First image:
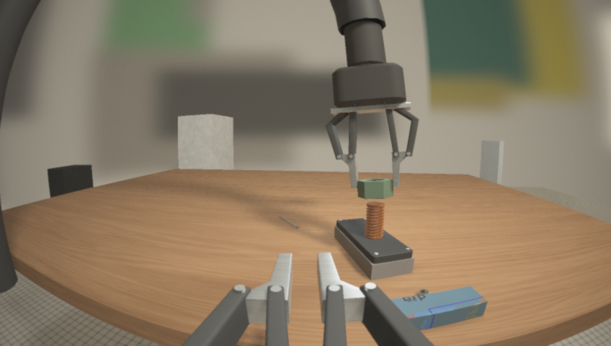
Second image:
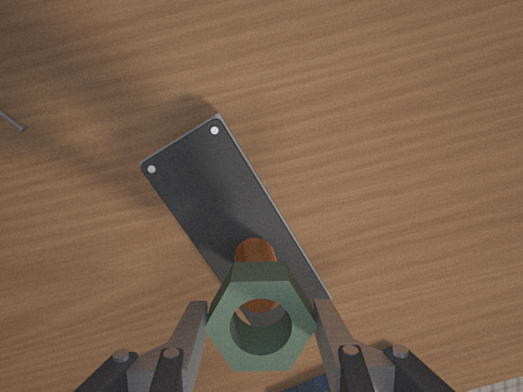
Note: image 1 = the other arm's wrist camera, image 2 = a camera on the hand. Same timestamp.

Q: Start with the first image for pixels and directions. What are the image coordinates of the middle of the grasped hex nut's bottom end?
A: x=375, y=196

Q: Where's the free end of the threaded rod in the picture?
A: x=375, y=203

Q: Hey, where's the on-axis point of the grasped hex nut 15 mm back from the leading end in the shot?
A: x=375, y=184

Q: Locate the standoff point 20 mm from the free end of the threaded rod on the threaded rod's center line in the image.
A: x=376, y=187

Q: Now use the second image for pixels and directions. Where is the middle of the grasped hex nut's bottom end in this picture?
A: x=260, y=301

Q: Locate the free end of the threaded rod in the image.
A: x=260, y=291

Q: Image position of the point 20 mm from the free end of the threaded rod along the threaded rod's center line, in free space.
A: x=264, y=316

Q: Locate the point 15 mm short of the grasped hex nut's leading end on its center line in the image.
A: x=260, y=320

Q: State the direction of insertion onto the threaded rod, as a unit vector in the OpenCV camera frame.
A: [-0.09, -0.24, 0.97]

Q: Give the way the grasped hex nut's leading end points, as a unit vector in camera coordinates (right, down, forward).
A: [-0.01, -0.19, 0.98]

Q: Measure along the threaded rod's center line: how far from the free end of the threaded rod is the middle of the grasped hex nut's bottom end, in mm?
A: 8.8 mm

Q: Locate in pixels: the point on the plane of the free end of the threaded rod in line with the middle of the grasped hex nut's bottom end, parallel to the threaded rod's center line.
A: x=258, y=291

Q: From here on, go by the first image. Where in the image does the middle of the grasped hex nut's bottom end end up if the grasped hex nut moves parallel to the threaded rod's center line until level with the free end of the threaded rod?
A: x=375, y=203

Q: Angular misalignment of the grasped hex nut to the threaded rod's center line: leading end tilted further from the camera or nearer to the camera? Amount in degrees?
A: 4° nearer

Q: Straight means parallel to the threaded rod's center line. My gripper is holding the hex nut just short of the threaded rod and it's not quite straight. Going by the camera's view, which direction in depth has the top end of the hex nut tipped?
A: Away from the camera

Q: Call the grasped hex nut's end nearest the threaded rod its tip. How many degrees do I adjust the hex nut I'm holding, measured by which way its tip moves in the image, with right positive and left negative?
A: -4°

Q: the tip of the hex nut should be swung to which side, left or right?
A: left

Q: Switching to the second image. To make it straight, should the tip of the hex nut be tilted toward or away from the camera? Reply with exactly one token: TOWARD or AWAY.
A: TOWARD
